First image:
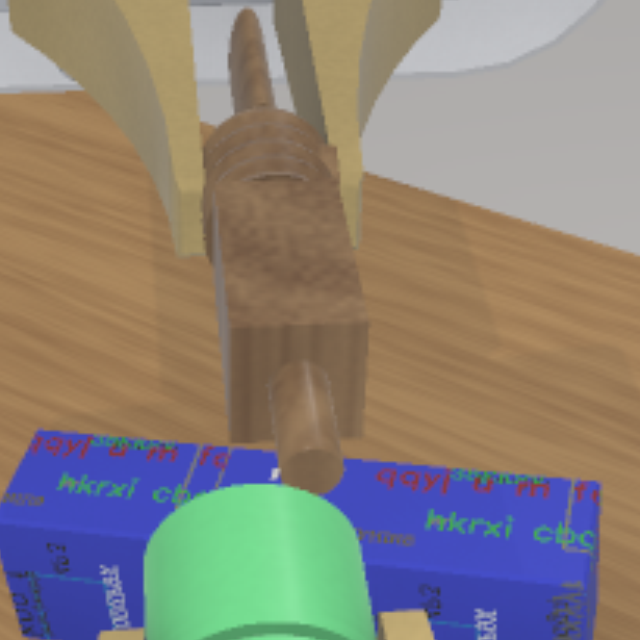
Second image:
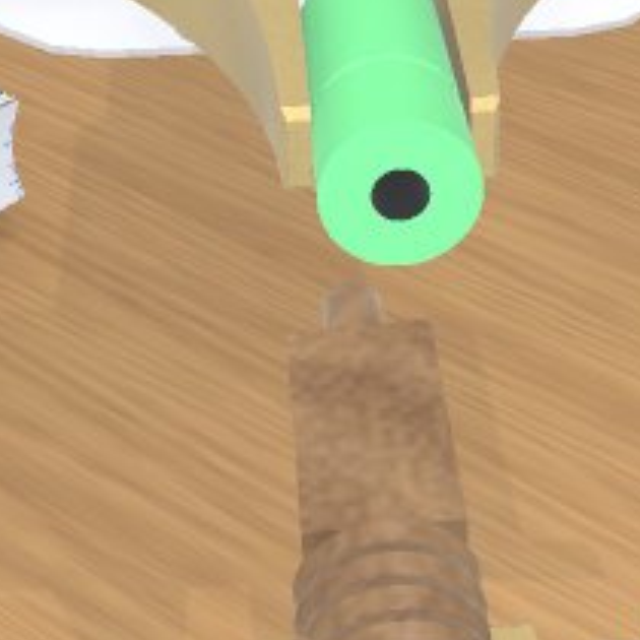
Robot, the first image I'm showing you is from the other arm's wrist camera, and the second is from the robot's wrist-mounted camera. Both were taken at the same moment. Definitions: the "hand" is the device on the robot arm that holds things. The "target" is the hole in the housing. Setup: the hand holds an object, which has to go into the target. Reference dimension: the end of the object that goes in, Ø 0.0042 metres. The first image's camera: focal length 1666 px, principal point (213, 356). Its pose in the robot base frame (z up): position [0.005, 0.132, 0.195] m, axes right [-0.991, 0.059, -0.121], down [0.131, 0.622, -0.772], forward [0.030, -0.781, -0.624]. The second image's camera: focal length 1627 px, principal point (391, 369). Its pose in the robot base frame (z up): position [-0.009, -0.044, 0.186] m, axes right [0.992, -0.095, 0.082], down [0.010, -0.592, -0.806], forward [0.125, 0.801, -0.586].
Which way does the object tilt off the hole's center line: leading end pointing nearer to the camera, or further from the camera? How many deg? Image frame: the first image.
2° nearer
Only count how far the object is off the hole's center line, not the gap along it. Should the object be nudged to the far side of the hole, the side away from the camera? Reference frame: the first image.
No
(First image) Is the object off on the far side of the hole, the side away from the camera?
Yes
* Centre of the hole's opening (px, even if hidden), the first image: (252, 563)
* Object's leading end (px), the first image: (312, 473)
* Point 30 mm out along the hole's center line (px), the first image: (220, 266)
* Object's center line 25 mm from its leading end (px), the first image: (278, 260)
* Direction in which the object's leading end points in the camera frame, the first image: [0.06, 0.60, -0.80]
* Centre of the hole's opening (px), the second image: (400, 195)
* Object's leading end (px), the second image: (351, 303)
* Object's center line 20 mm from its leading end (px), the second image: (374, 490)
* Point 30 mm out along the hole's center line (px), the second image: (449, 440)
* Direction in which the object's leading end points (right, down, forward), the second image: [-0.09, -0.62, 0.78]
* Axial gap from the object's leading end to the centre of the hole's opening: 10.3 mm
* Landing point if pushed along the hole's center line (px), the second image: (341, 228)
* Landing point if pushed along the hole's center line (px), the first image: (330, 590)
